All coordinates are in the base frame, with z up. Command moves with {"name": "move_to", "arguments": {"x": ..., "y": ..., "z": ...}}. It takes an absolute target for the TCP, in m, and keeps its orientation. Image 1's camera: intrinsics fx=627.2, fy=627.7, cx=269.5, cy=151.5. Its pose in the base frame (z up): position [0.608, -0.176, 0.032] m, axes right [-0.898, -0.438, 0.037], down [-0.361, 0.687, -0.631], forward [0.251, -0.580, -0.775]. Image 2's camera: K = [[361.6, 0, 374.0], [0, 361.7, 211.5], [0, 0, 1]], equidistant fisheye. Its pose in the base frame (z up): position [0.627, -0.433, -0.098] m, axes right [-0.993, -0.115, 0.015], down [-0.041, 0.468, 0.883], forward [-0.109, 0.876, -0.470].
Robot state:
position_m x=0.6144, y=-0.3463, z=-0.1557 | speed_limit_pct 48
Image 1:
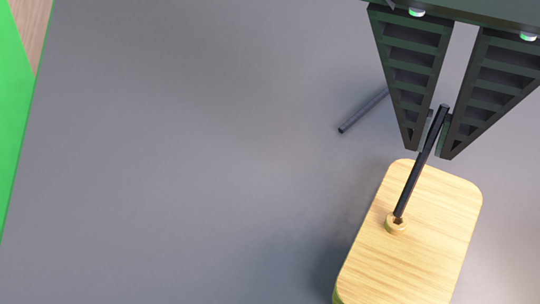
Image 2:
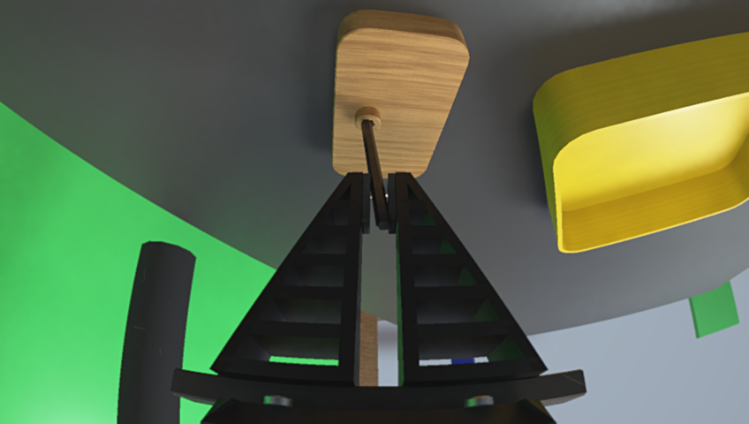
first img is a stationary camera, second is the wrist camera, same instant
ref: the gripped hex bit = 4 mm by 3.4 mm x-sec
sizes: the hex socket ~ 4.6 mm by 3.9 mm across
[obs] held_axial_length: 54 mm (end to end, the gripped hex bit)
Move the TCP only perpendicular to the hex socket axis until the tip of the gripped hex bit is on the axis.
{"name": "move_to", "arguments": {"x": 0.6136, "y": -0.3448, "z": -0.1557}}
